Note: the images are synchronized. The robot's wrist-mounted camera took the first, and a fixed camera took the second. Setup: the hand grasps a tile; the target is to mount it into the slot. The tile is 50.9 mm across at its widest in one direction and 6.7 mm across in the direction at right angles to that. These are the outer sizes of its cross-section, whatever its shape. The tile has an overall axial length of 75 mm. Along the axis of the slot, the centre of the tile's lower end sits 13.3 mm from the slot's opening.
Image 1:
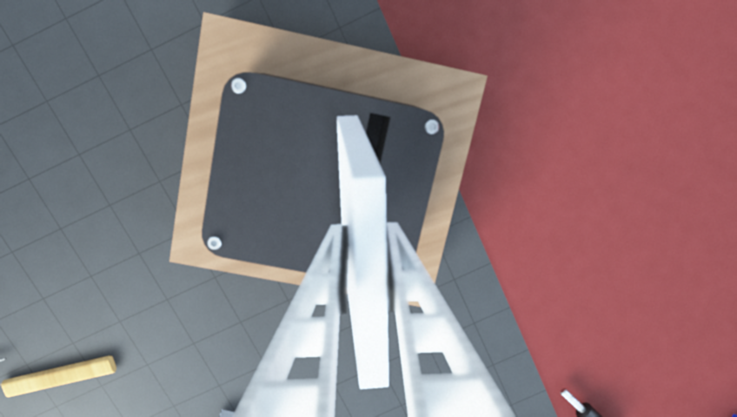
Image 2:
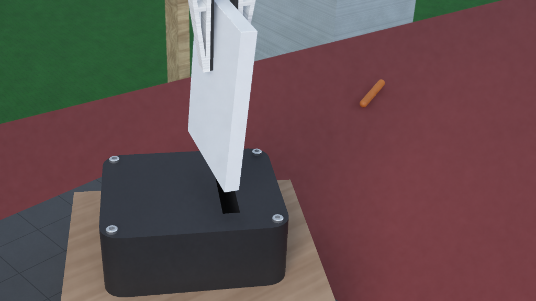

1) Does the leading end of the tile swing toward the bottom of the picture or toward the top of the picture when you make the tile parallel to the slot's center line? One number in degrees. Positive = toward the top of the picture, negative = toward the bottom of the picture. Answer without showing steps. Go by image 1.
-6
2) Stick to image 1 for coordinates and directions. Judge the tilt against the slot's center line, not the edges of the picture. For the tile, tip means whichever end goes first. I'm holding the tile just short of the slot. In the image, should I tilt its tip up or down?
Down
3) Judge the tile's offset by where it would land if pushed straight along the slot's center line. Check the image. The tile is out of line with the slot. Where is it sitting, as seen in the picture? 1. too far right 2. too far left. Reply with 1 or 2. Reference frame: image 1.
2
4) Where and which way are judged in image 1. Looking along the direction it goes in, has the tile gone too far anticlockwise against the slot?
Yes
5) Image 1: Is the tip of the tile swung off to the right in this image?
No.
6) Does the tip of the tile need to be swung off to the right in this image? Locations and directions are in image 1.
Yes.
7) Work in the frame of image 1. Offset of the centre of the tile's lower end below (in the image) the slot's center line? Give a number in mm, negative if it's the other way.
-0.7
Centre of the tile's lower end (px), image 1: [350, 188]
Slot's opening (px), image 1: [365, 183]
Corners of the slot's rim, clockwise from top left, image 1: [370, 112], [390, 116], [361, 250], [341, 246]
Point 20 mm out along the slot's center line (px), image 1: [368, 194]
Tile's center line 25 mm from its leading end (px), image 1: [355, 212]
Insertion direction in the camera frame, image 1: [-0.05, -0.23, 0.97]
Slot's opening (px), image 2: [224, 182]
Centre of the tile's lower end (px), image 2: [211, 159]
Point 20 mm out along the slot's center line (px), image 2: [224, 145]
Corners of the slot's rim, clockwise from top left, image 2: [210, 155], [226, 154], [240, 212], [222, 213]
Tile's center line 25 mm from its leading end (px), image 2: [216, 112]
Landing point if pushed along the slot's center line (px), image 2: [212, 183]
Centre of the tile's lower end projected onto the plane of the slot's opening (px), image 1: [349, 181]
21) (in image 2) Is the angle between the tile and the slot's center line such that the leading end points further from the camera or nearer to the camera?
Further
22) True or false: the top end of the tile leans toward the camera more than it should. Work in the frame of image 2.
True
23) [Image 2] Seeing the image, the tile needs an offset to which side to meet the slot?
The right
